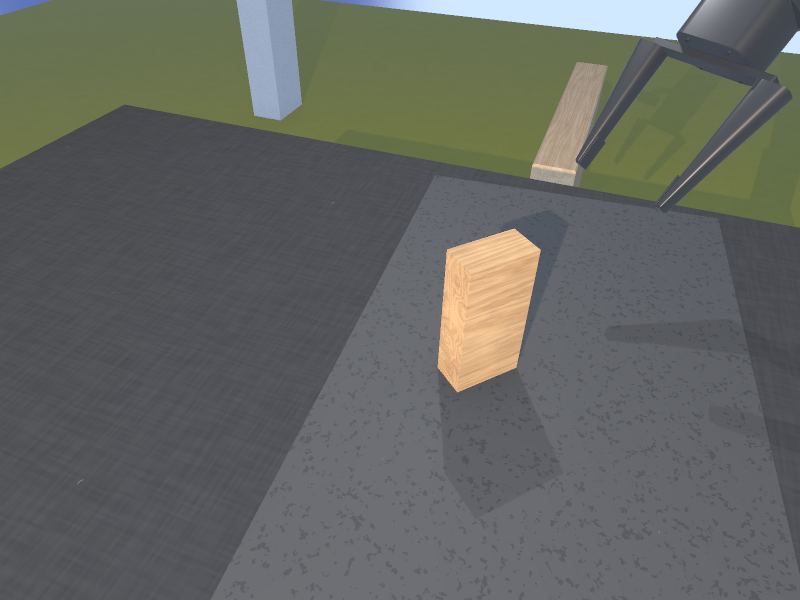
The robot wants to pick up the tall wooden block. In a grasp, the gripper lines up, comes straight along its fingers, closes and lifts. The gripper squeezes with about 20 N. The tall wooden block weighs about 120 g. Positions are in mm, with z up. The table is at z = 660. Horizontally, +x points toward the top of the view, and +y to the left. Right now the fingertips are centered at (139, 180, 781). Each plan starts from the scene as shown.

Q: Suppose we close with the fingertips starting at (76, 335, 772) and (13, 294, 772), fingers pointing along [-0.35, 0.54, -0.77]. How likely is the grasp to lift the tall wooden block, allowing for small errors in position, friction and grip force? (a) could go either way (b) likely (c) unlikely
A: b

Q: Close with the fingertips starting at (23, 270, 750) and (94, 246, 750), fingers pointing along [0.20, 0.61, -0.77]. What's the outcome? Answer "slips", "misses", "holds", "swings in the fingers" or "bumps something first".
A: slips

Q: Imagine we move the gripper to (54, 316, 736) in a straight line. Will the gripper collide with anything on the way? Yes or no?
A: No

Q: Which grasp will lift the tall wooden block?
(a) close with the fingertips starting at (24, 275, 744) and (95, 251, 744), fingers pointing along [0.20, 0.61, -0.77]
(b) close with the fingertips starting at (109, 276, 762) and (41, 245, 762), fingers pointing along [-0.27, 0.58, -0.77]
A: (b)

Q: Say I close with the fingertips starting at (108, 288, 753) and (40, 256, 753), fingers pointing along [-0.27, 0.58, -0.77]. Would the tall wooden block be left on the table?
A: No.

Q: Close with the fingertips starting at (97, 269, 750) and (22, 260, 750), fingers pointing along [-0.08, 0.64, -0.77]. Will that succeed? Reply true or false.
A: true

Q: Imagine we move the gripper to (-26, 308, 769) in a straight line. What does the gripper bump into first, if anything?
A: The tall wooden block

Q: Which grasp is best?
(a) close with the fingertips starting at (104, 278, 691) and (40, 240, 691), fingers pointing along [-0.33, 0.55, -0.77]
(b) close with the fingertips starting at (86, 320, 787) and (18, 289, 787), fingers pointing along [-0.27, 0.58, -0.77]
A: (a)

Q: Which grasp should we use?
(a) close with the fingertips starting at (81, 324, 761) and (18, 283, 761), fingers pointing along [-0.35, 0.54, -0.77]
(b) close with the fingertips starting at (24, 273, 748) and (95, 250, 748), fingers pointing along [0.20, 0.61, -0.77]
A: (a)

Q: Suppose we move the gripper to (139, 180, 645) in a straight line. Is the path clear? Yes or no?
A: No
